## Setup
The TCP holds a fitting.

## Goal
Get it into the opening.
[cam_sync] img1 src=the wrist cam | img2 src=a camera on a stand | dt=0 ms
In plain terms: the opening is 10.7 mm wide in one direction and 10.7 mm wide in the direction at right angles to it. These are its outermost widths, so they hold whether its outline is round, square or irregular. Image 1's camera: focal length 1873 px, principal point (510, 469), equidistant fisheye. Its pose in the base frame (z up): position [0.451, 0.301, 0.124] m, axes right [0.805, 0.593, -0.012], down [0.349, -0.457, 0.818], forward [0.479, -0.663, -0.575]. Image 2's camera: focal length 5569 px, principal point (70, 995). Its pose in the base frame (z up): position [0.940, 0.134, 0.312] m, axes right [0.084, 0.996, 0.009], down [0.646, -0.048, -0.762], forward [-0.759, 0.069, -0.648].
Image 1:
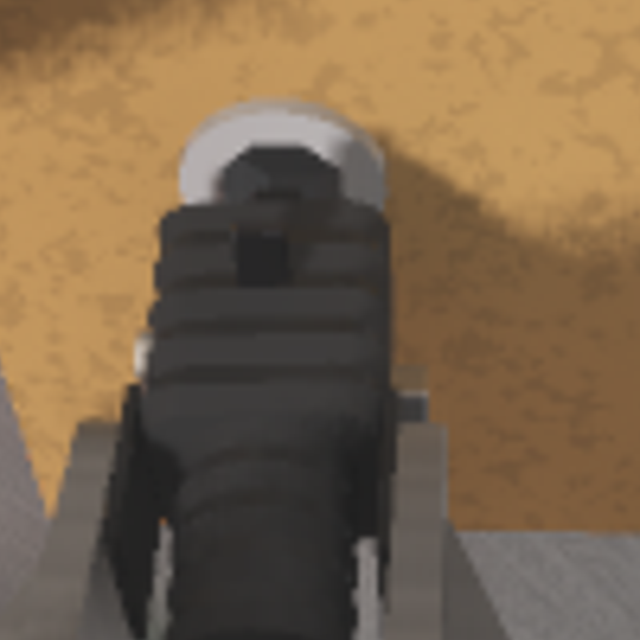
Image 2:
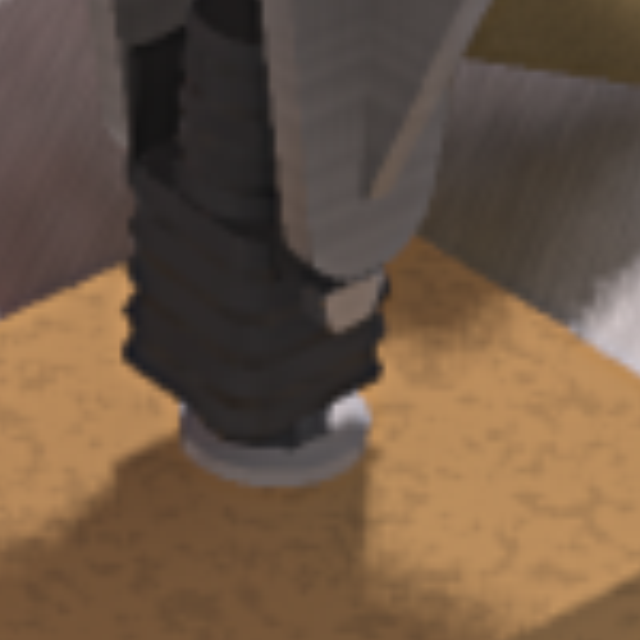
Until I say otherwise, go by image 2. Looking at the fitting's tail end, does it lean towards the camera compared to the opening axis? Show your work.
Tip at (247, 416)
30 mm back along its center line: (267, 150)
If it were straight, that would be at (257, 143)
The difference has a component of 6.2 px towards the camera
At about 5.83 px/mm, that's 6.2 / 5.83 = 1.1 mm
Its tail end leans asin(1.1 / 30) = 2° that way, so its tip points away from the camera
=> Yes
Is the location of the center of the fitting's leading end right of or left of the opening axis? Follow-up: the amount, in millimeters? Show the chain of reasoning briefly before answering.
Tip at (247, 416), opening at (274, 416)
Gap along the axis ≈ 1.4 mm
Pushed straight in, it lands at (247, 428)
Its miss has a component of 26.4 px left
Scale that way ≈ 10.53 px/mm
Offset = 26.4 / 10.53 = 2.5 mm
=> Left, 2.5 mm
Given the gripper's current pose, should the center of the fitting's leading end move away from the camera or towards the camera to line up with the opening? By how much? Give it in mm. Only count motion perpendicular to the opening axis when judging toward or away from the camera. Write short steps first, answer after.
Image 2: tip at (247, 416), opening at (274, 416)
Image 1: tip at (281, 224), opening at (282, 187)
Let g be the gap along the axis, d the offset away from image 2's camera, and s the offset to the right in image 2
s ≈ -2.5 mm
In image 2 it looks 0.0 mm out along the axis: 0.83 g + 0.56 d = 0.0
In image 1 it looks 3.2 mm out along the axis: 0.73 g - 0.38 d - 0.57 s = 3.2
Solving: g = 1.4 mm, d = -2.0 mm
=> Away, 2.0 mm
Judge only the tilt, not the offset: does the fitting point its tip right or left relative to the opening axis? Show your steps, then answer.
Tip at (247, 416)
30 mm back along its center line: (267, 150)
If it were straight, that would be at (257, 143)
The difference has a component of 10.6 px right
At about 10.98 px/mm, that's 10.6 / 10.98 = 1.0 mm
Its tail end leans asin(1.0 / 30) = 2° that way, so its tip points left
=> Left
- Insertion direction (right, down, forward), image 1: [0.01, -0.82, 0.58]
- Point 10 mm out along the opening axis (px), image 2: (277, 328)
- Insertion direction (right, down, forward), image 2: [-0.01, 0.76, 0.65]
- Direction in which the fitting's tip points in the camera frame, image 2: [-0.04, 0.74, 0.67]
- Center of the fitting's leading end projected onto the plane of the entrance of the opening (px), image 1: (283, 212)
